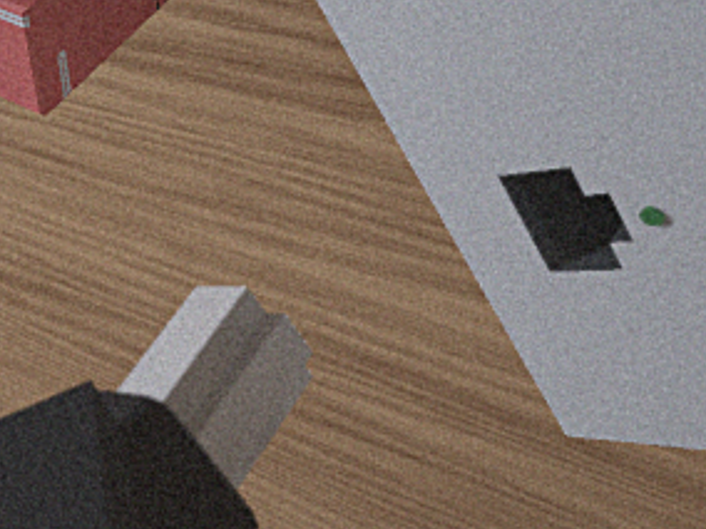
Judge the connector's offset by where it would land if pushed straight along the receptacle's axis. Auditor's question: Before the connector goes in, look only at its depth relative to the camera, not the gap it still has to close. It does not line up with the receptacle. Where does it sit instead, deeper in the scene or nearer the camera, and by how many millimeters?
Deeper in the scene, 3.7 mm

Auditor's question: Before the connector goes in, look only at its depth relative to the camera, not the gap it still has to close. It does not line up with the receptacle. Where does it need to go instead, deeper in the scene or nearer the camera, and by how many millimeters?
Nearer the camera, 3.7 mm

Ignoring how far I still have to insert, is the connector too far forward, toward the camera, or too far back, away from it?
It's too far back.

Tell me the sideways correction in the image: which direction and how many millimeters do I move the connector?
Right, 16.4 mm

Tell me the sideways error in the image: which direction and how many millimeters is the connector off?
Left, 16.4 mm

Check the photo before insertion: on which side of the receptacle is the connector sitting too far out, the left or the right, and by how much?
The left, 16.4 mm

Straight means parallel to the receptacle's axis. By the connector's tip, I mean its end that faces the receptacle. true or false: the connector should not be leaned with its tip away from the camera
false

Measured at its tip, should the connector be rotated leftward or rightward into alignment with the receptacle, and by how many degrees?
Rightward, 3°
